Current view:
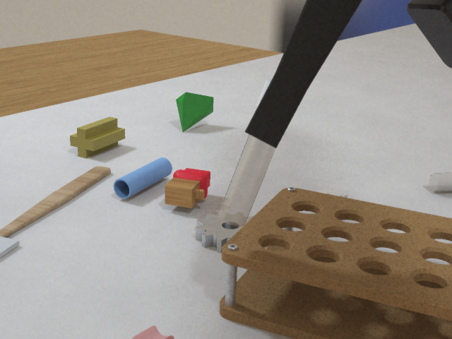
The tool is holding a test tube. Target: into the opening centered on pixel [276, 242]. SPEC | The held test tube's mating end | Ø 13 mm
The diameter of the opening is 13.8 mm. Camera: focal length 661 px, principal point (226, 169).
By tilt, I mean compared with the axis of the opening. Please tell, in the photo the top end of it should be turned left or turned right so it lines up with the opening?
left

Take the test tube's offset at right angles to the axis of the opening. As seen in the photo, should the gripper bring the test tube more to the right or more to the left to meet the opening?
It should bring it more to the right.

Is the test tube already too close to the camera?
Yes

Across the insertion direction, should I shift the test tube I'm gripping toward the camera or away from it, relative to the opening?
I should shift it away from the camera.

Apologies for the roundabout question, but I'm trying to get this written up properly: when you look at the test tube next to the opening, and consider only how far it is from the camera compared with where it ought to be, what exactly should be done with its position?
Move it farther from the camera

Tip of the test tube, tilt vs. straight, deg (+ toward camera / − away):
2.8°

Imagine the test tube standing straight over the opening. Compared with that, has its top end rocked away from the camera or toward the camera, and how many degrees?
Away from the camera, 2.8 degrees.
